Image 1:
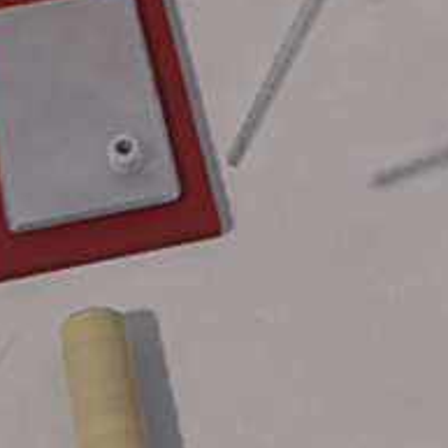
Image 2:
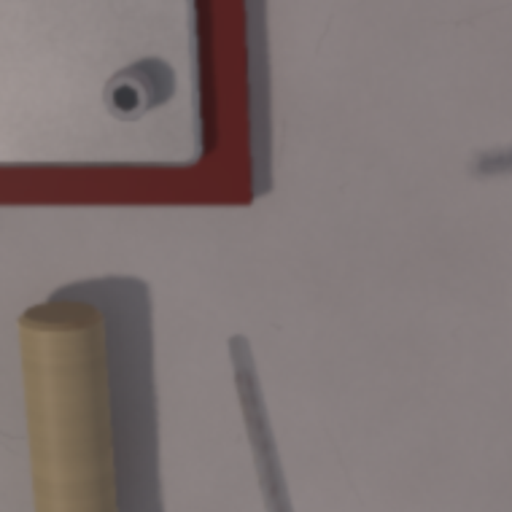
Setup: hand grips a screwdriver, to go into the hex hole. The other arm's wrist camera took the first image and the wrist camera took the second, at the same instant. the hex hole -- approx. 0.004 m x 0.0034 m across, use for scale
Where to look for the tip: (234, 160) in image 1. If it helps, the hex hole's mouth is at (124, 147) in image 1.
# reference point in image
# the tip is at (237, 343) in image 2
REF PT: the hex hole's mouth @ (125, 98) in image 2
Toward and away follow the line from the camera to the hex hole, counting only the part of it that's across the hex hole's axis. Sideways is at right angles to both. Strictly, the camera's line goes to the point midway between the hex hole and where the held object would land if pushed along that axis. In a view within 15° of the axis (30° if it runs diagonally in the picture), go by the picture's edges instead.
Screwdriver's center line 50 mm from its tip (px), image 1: (302, 25)
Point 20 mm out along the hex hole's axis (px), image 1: (118, 92)
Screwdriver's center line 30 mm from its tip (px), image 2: (266, 459)
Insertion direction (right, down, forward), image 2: [0.00, -0.45, 0.90]
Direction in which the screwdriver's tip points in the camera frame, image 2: [-0.19, -0.57, 0.80]
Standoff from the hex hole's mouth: 30 mm
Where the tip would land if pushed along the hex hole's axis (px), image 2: (254, 277)
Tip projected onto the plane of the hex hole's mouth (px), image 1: (234, 240)
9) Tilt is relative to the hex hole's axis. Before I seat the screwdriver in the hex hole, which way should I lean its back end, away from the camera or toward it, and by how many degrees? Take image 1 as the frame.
Away from the camera, by 7.2 degrees.
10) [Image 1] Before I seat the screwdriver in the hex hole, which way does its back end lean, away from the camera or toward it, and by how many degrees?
Toward the camera, by 7.2 degrees.
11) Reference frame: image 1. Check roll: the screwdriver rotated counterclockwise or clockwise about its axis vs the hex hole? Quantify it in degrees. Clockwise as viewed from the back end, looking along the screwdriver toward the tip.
Unclear from this view: probably between 6.0 degrees clockwise and 22.0 degrees counterclockwise. A closer look or another angle would help.
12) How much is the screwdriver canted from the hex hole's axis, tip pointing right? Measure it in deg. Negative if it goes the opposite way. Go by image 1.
-12.1
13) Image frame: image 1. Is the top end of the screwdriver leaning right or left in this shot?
Right.
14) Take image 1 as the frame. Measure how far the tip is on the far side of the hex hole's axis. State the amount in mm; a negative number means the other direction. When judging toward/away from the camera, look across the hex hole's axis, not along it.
-23
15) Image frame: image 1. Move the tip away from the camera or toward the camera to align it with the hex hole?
Away
